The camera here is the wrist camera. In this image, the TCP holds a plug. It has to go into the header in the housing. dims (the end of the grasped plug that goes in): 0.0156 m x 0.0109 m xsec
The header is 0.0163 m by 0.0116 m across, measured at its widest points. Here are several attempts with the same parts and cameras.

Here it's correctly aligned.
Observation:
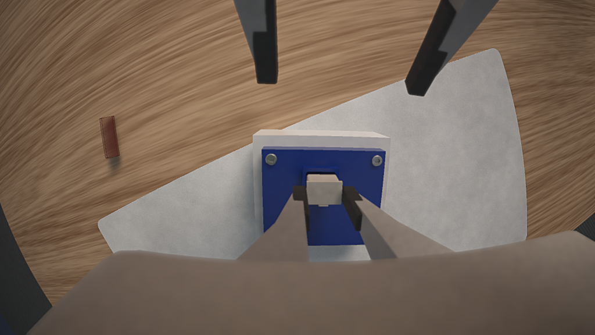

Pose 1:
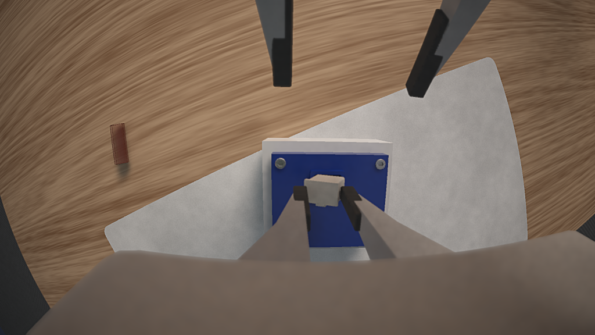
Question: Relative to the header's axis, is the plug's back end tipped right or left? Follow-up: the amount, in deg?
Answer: Left, 25°
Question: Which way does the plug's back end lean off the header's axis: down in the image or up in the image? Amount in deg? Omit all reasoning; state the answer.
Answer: Down, 1°
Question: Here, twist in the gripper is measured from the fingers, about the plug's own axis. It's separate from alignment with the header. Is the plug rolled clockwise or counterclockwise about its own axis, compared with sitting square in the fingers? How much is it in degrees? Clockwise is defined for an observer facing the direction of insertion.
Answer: 0°
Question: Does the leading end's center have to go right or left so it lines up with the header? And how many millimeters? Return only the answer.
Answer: Right, 0.2 mm
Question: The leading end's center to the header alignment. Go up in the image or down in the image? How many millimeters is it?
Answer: Down, 2.2 mm
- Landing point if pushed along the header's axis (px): [327, 180]

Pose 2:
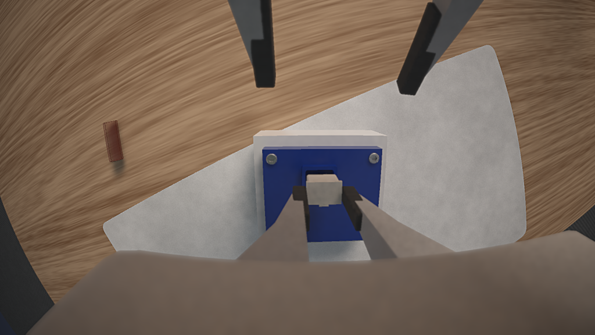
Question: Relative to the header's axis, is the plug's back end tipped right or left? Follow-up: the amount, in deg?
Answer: 0°
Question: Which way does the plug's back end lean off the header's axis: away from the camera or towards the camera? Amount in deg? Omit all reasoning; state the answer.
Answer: 0°
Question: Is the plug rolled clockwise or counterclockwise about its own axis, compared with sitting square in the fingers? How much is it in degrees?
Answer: Counterclockwise, 1°
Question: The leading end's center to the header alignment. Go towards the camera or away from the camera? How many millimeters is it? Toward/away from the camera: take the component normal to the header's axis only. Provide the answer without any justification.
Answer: Away, 0.3 mm
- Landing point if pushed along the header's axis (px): [319, 179]

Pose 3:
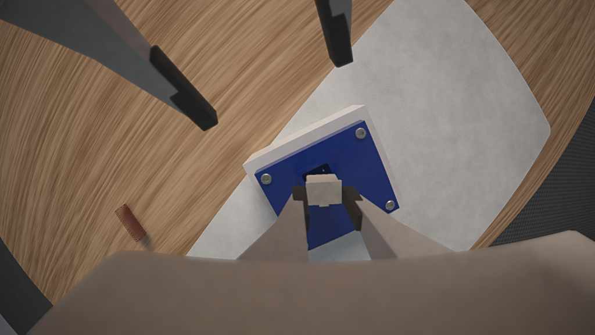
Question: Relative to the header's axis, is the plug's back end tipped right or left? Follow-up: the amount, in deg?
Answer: 0°
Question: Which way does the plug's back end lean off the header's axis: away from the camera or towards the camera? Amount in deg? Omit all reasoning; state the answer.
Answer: 0°
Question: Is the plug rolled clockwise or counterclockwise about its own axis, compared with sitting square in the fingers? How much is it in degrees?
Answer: Counterclockwise, 3°
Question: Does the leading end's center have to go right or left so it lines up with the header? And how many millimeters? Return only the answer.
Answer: Left, 0.4 mm
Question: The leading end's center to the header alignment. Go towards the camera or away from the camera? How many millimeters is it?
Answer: Towards, 1.7 mm
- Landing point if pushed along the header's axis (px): [319, 180]

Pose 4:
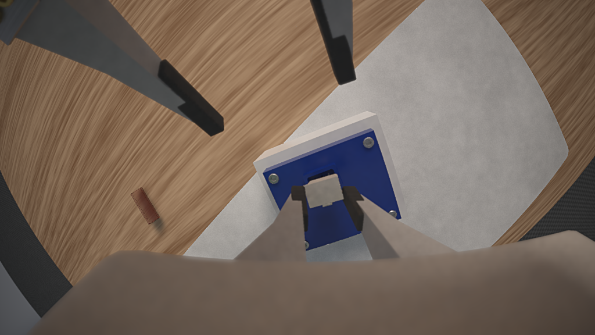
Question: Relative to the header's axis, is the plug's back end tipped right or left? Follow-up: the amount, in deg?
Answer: Left, 4°
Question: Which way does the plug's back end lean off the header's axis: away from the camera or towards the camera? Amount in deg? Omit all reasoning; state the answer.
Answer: Towards, 9°
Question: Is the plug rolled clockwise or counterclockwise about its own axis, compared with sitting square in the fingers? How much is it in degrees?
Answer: Counterclockwise, 18°
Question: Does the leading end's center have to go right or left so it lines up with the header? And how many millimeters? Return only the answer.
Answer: Left, 1.3 mm
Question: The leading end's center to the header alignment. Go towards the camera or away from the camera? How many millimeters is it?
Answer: Away, 1.1 mm
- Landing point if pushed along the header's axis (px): [325, 180]

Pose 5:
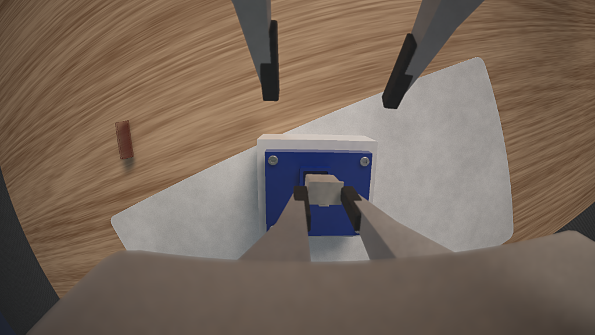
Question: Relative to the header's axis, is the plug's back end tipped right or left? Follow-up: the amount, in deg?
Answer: Right, 6°
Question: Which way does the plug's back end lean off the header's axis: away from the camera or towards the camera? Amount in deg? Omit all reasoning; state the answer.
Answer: Away, 2°
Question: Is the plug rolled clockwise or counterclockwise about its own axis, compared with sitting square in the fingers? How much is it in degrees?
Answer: Clockwise, 3°
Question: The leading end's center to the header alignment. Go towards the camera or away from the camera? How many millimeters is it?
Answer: Away, 5.1 mm
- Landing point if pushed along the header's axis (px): [315, 171]

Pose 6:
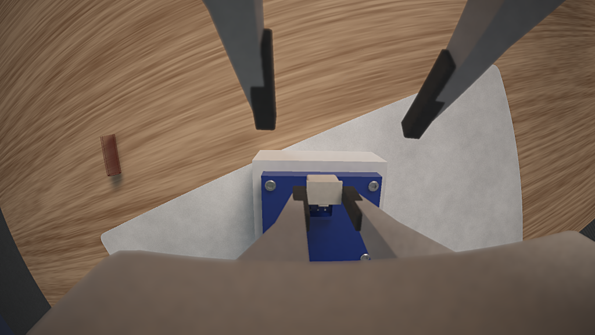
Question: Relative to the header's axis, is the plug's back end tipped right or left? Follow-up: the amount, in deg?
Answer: Right, 1°
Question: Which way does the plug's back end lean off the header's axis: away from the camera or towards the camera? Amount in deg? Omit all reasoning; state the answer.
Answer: 0°
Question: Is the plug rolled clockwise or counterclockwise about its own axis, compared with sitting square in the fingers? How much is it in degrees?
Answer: 0°
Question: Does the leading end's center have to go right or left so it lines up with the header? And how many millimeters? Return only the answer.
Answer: Left, 4.7 mm
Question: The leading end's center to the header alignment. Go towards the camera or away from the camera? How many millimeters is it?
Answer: Away, 14.4 mm
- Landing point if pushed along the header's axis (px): [320, 181]

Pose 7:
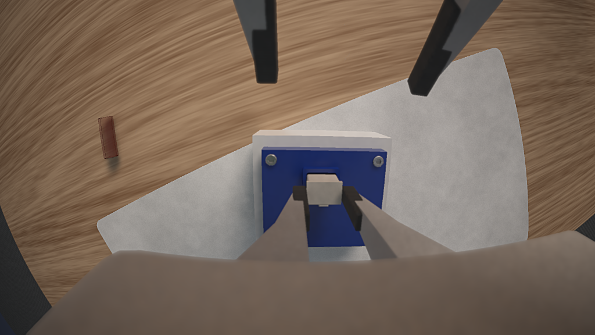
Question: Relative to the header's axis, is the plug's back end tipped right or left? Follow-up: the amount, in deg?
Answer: 0°
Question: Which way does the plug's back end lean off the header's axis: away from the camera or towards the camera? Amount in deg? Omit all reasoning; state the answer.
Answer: 0°
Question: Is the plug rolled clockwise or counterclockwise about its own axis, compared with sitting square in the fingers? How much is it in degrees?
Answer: 0°
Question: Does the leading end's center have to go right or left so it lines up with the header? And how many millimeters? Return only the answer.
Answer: Right, 0.1 mm
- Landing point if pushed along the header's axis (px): [320, 182]
